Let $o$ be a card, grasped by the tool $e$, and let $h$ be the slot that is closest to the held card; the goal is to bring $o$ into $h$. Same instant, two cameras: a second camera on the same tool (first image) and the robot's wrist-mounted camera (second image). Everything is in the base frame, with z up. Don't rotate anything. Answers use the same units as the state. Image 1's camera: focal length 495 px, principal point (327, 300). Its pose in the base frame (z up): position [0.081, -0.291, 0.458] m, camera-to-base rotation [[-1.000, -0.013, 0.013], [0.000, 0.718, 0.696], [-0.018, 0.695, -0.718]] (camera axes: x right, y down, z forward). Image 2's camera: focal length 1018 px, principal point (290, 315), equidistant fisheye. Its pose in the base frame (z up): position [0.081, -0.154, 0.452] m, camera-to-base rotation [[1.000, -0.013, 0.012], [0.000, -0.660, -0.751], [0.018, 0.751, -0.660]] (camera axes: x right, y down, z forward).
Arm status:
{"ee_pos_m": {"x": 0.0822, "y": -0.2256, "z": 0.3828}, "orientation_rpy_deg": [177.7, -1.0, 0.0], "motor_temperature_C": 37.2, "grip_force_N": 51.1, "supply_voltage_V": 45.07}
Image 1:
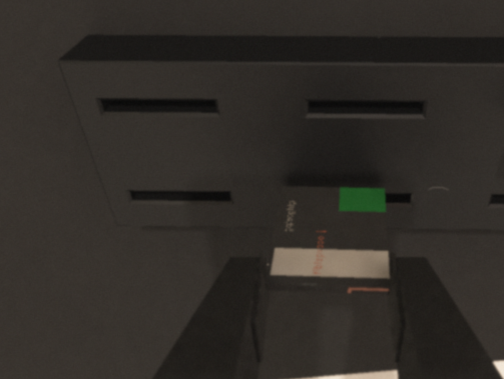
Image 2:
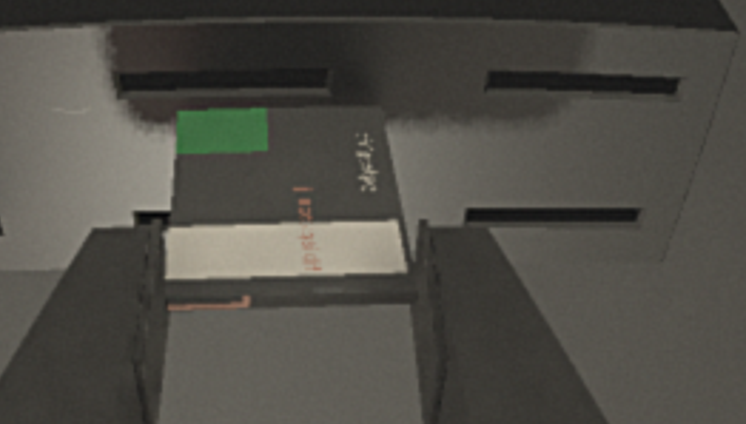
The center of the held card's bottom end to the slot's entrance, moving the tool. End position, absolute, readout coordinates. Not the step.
{"x": 0.0755, "y": -0.2221, "z": 0.3811}
